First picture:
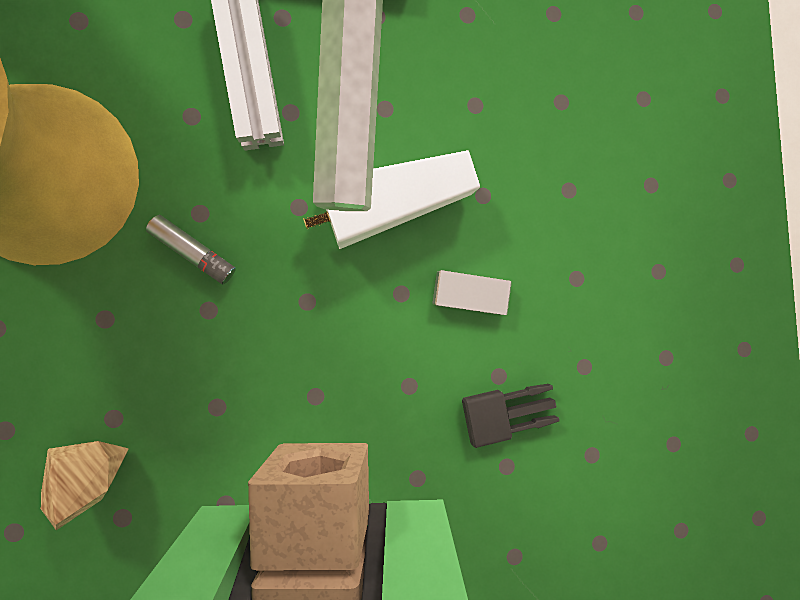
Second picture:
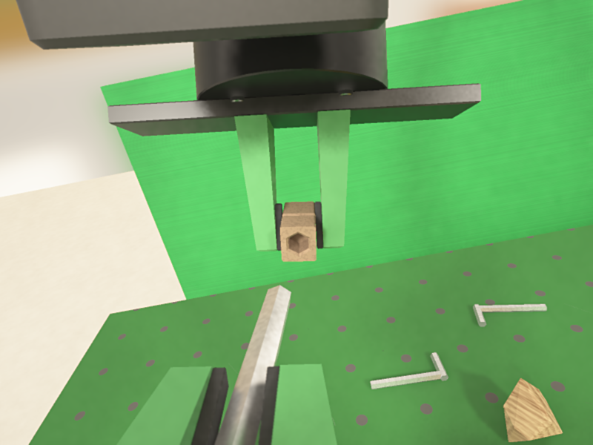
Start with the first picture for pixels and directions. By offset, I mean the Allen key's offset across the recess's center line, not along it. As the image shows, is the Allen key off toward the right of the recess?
Yes

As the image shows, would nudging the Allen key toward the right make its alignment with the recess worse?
Yes

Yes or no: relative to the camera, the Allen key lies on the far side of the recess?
No

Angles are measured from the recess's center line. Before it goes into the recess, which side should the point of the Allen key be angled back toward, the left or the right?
It should be angled back toward the right.

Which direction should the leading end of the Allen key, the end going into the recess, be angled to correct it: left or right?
right

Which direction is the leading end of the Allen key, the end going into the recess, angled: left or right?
left

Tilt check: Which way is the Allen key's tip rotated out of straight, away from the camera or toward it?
The tip is rotated 3.1° away from the camera.

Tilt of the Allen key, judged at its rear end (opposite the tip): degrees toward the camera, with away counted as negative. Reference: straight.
3.1°
